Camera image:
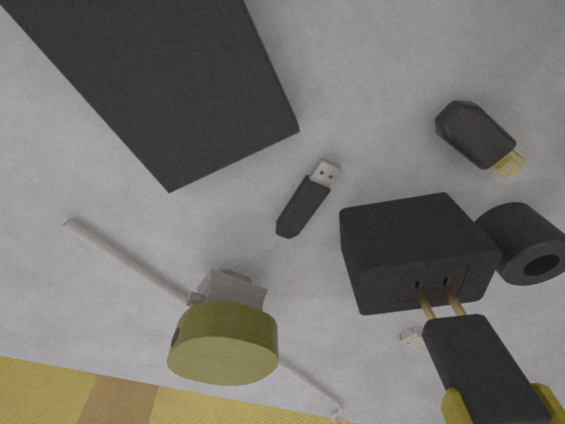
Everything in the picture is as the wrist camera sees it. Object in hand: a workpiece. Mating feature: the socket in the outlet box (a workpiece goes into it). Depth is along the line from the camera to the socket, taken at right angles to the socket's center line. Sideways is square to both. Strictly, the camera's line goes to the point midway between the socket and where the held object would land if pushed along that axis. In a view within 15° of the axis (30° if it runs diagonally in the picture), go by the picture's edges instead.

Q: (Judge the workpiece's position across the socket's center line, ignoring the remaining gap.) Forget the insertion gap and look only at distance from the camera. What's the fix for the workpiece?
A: Move it toward the camera.
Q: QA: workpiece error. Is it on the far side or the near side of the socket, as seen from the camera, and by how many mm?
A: Far side, 5.8 mm
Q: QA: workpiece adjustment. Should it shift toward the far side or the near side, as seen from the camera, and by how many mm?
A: Near side, 5.8 mm
